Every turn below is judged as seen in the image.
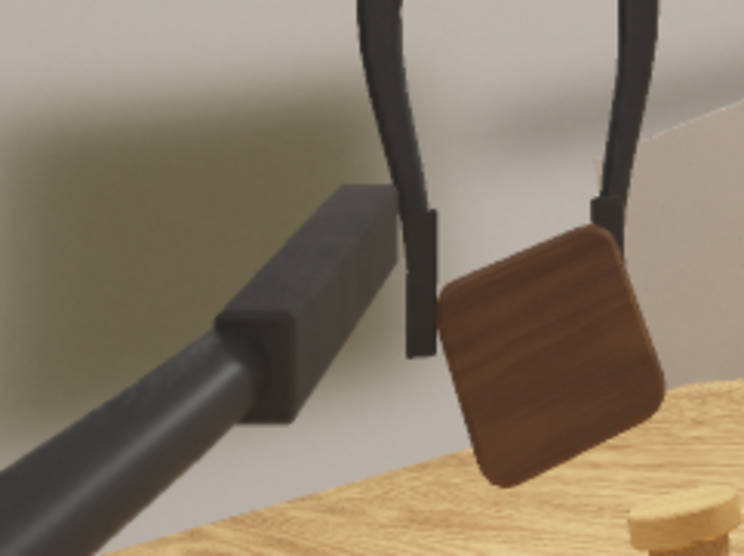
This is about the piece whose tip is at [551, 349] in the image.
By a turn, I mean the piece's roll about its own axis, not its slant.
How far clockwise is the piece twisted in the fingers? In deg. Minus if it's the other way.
-18

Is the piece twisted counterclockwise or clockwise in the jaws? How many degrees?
18° counterclockwise
